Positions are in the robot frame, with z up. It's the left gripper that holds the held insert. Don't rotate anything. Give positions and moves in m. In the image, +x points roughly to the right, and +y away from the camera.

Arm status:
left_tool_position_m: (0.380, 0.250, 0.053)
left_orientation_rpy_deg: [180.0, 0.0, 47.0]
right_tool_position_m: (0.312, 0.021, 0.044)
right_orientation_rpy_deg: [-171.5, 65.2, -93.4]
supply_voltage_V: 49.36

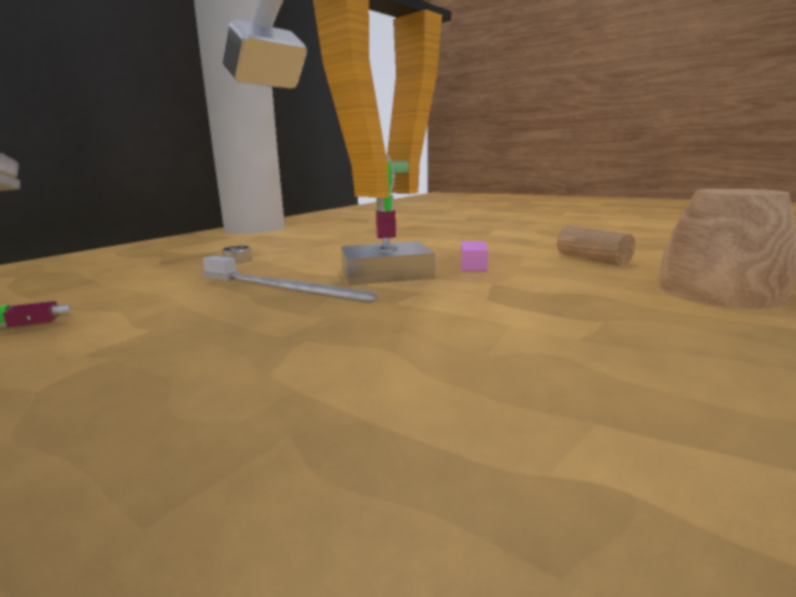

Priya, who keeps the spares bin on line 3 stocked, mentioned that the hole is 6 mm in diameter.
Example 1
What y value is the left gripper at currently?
0.250
